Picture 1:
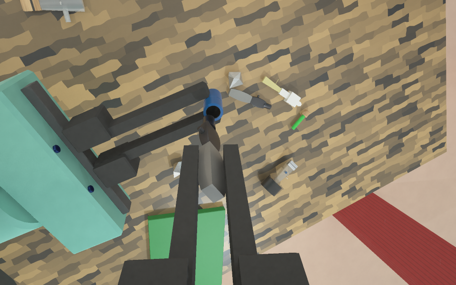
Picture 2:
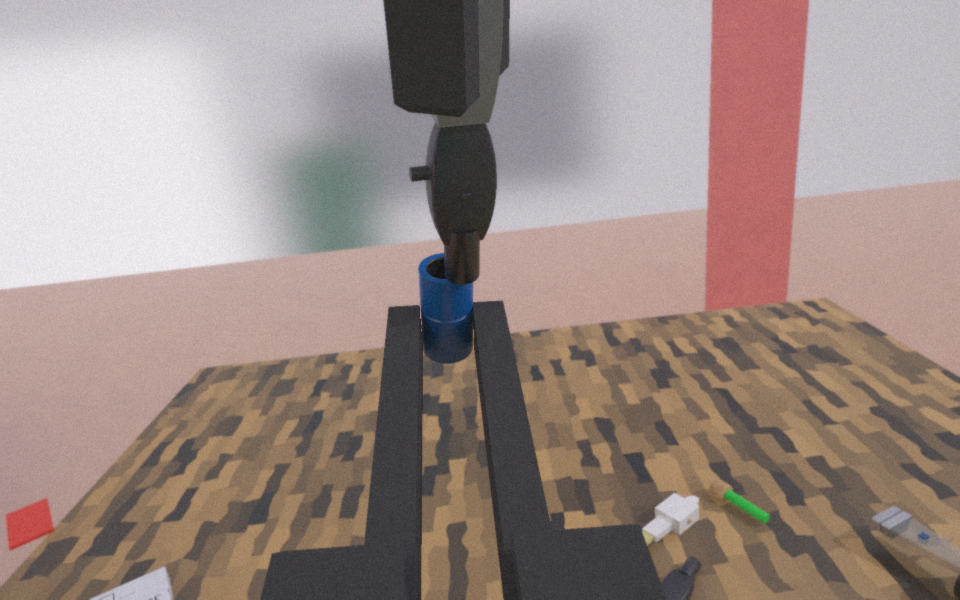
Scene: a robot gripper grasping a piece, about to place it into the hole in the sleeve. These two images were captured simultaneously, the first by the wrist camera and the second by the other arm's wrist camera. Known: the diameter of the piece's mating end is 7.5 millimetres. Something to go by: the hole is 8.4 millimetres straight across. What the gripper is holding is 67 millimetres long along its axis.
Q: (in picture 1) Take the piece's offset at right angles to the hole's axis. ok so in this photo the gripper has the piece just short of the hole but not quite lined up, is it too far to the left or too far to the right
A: too far to the left

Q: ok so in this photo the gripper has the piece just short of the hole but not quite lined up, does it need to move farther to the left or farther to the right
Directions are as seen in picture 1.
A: farther to the right

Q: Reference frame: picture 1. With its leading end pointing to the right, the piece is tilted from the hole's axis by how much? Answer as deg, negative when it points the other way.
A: -1

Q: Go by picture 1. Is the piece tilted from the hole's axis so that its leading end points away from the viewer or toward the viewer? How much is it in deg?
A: Away, 1°

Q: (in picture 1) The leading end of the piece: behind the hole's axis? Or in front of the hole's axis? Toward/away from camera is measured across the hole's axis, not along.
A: Behind

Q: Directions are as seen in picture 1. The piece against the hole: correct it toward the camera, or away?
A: toward the camera

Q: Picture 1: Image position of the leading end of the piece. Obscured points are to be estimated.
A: (208, 120)

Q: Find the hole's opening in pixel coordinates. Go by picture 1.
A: (213, 112)

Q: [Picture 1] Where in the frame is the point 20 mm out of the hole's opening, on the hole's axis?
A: (213, 128)

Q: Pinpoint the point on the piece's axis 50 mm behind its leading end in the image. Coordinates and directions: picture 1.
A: (211, 169)

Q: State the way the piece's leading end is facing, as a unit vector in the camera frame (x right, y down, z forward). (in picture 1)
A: [-0.09, -0.53, 0.84]

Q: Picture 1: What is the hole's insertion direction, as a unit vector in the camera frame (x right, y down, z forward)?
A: [-0.06, -0.54, 0.84]

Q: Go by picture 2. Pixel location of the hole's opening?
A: (445, 267)

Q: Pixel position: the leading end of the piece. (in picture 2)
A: (462, 275)

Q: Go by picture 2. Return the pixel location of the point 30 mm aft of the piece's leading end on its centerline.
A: (460, 139)

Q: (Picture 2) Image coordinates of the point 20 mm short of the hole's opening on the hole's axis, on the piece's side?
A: (443, 184)

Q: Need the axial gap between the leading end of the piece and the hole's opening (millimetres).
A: 0.8 mm

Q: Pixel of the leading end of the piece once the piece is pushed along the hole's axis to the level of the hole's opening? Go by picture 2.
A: (462, 278)

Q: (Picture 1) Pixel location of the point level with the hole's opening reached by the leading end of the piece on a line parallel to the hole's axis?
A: (208, 119)

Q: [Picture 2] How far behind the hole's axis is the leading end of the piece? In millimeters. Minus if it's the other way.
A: -4.3

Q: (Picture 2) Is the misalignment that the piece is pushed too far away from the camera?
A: No
